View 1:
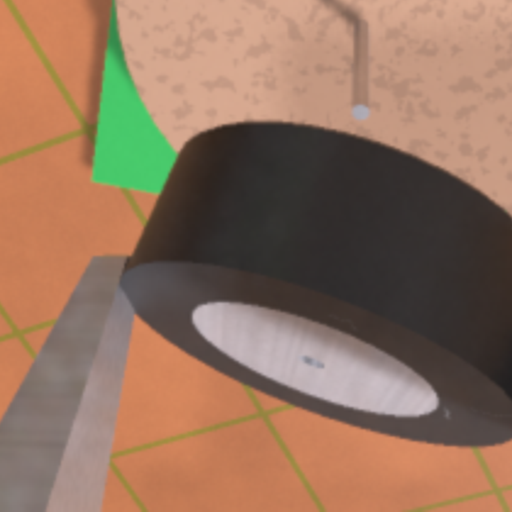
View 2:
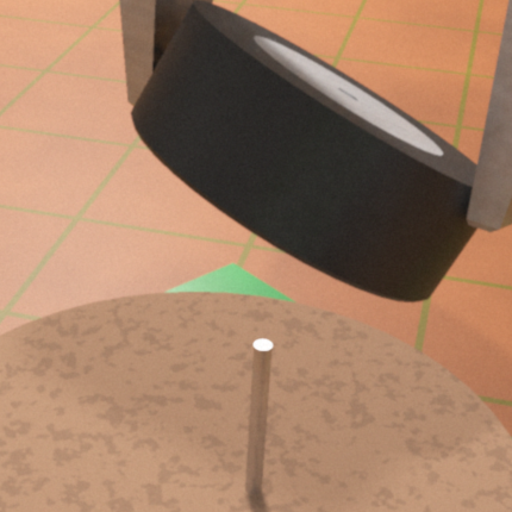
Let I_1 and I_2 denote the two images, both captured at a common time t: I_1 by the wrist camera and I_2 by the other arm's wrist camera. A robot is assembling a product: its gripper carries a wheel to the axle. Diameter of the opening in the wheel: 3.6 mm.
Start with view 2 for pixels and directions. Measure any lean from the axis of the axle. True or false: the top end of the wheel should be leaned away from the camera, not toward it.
False

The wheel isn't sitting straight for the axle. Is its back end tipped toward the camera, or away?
Away

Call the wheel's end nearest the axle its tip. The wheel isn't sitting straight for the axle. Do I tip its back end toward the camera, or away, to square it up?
Toward

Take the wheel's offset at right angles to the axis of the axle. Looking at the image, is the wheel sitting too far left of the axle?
No

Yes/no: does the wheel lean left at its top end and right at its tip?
no

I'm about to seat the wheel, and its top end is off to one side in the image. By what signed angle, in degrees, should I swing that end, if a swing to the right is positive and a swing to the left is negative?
-27.5°
